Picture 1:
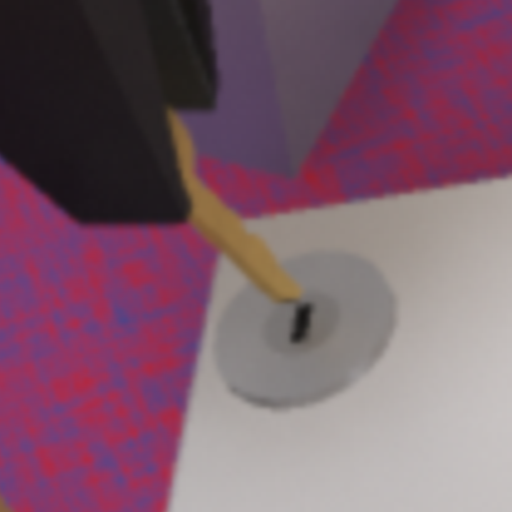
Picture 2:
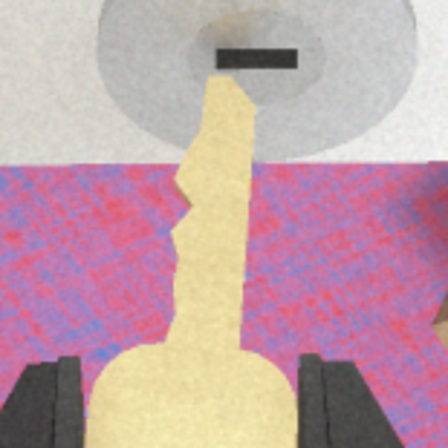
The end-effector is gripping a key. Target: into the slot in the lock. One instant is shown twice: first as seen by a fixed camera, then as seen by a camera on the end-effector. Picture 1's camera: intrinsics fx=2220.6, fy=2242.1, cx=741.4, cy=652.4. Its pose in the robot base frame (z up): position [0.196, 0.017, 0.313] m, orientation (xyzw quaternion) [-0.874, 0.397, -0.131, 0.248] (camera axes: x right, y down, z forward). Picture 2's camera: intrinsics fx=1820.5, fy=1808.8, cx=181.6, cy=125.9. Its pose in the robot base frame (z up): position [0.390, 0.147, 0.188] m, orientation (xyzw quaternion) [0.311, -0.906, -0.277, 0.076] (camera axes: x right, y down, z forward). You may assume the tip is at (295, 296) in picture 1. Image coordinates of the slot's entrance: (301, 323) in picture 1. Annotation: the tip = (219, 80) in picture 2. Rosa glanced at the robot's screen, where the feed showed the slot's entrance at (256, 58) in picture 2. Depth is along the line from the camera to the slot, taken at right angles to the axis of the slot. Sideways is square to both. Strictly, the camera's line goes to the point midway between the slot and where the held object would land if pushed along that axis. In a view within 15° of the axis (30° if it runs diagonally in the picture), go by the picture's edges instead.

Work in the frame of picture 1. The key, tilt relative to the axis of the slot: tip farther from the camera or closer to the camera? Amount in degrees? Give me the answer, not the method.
13° closer
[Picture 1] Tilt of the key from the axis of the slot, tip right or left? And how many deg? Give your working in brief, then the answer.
Tip at (295, 296)
20 mm back along its center line: (210, 213)
If it were straight, that would be at (243, 209)
The difference has a component of 30.7 px left
At about 6.58 px/mm, that's 30.7 / 6.58 = 4.7 mm
Its back end leans asin(4.7 / 20) = 14° that way, so its tip points right
=> 14° right
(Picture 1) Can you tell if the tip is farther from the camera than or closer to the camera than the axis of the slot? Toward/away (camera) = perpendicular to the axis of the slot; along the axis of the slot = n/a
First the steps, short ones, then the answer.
Picture 1: tip at (295, 296), slot at (301, 323)
Picture 2: tip at (219, 80), slot at (256, 58)
Let g be the gap along the axis, d the offset away from picture 1's camera, and s the offset to the right in picture 1
s ≈ 1.4 mm
In picture 1 it looks 4.0 mm out along the axis: 0.74 g + 0.67 d = 4.0
In picture 2 it looks -3.5 mm across the axis (right is positive): -0.86 d - 0.51 s = -3.5
Solving: g = 2.5 mm, d = 3.2 mm
=> Farther
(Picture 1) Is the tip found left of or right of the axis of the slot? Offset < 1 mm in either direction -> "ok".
Right
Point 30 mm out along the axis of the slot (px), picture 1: (221, 191)
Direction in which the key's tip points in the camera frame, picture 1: [0.52, 0.53, 0.67]
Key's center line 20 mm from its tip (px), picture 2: (203, 281)
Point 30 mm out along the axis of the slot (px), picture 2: (257, 317)
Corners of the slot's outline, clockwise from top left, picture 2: (215, 48), (298, 47), (298, 68), (216, 69)
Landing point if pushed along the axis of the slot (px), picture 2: (219, 62)
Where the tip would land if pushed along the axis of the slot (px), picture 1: (301, 306)
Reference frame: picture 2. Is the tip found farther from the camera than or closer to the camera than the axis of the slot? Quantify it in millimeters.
0.5 mm farther
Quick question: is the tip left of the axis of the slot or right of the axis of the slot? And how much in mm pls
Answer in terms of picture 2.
3.5 mm left
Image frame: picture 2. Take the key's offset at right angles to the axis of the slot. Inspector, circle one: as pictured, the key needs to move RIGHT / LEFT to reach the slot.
Right
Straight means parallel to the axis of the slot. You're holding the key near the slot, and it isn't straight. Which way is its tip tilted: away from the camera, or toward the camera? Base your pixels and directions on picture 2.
toward
